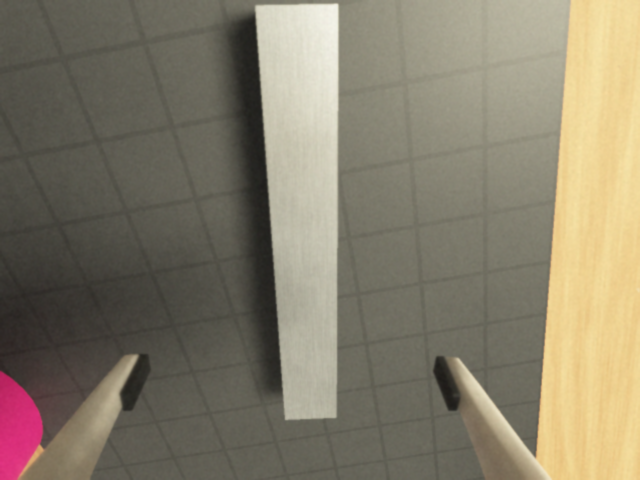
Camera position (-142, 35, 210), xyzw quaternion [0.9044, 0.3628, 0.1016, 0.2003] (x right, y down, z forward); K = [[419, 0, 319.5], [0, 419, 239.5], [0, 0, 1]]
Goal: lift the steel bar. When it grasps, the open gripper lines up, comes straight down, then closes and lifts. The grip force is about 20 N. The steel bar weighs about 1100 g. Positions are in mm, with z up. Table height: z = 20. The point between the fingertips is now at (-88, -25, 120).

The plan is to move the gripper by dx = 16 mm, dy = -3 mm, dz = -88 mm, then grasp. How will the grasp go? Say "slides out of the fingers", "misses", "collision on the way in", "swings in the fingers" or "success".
success

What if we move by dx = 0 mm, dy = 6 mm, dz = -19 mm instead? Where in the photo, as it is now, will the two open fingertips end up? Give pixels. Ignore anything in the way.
(181, 307) and (430, 310)

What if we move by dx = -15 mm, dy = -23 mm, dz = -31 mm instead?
(105, 313) and (333, 316)

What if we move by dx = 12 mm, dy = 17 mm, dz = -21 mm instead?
(234, 303) and (478, 306)

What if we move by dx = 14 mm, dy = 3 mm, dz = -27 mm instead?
(216, 323) and (443, 325)
